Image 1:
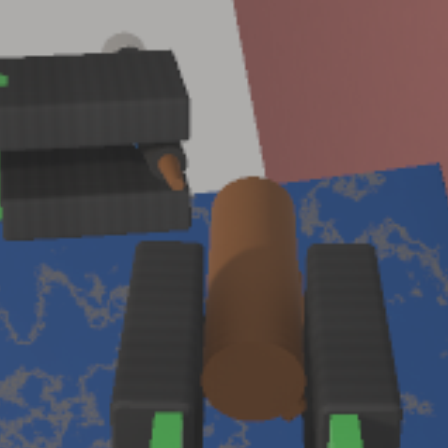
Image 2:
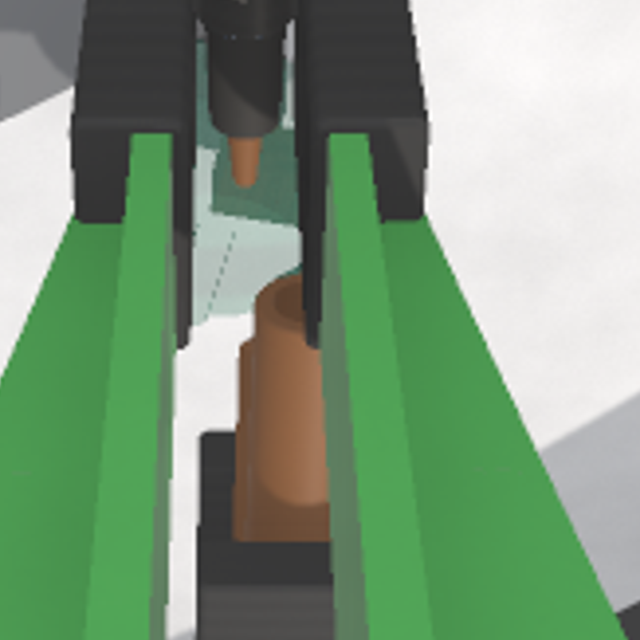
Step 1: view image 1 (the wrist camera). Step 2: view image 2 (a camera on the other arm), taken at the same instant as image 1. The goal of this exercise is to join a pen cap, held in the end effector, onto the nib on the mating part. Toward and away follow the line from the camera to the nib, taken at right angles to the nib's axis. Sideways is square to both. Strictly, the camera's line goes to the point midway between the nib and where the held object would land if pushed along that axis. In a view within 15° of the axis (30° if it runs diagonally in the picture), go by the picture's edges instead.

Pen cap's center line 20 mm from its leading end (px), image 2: (304, 448)
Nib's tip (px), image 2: (244, 179)
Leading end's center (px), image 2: (311, 302)
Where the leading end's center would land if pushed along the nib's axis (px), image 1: (217, 142)
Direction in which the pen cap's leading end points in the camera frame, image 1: [-0.01, -0.32, 0.95]
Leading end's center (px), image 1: (253, 212)
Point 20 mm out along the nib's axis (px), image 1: (202, 244)
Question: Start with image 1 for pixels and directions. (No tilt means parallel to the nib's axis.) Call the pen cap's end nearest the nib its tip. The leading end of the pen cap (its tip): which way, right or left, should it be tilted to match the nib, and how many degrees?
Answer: Left, 13°
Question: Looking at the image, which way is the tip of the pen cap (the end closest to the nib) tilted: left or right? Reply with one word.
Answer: right
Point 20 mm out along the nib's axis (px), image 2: (243, 321)
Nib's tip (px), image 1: (177, 185)
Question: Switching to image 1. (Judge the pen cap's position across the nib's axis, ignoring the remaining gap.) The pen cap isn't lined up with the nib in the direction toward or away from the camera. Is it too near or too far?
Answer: Too near
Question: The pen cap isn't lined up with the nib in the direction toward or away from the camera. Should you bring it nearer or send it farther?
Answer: Farther
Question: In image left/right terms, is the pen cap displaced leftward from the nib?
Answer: No
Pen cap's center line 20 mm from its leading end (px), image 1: (253, 287)
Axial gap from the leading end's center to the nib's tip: 24 mm
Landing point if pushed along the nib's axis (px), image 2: (319, 132)
